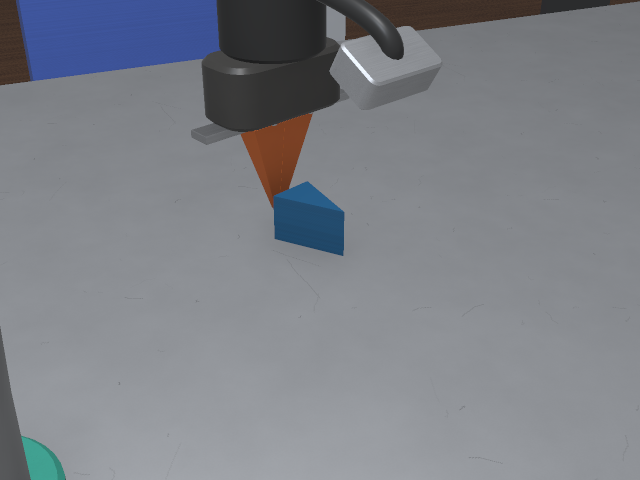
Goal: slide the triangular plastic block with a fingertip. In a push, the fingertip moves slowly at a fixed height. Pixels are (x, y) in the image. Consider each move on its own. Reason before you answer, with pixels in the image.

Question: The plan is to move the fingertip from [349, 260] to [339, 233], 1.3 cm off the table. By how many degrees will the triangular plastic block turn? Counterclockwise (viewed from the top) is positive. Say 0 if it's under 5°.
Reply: Center of mass: [308, 217]
Looking along the push, its line passes 2.0 cm right of the center of mass.
Pushing on the right turns it counterclockwise.
Answer: 17

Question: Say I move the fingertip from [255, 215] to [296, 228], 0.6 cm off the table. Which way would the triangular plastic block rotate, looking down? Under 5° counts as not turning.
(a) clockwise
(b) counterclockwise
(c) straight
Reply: Center of mass: [308, 217]
The line of the push goes through the center of mass.
That leaves almost no lever to turn it.
Answer: c

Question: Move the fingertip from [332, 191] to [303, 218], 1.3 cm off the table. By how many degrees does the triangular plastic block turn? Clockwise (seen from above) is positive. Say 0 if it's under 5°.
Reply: Center of mass: [308, 217]
Looking along the push, its line passes 0.7 cm right of the center of mass.
Pushing on the right turns it counterclockwise.
Answer: -40

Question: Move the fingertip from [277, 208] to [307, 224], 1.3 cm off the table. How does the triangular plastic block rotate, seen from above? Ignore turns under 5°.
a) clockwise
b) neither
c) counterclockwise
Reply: Center of mass: [308, 217]
The line of the push goes through the center of mass.
That leaves almost no lever to turn it.
Answer: b

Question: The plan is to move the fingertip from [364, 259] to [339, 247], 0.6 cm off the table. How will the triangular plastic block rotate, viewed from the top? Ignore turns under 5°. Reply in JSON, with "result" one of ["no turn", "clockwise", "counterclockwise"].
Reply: Center of mass: [308, 217]
The line of the push goes through the center of mass.
That leaves almost no lever to turn it.
Answer: {"result": "no turn"}

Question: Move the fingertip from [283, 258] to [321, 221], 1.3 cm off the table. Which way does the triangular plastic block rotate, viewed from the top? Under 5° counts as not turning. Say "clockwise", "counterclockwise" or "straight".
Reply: Center of mass: [308, 217]
Looking along the push, its line passes 0.7 cm right of the center of mass.
Pushing on the right turns it counterclockwise.
Answer: counterclockwise
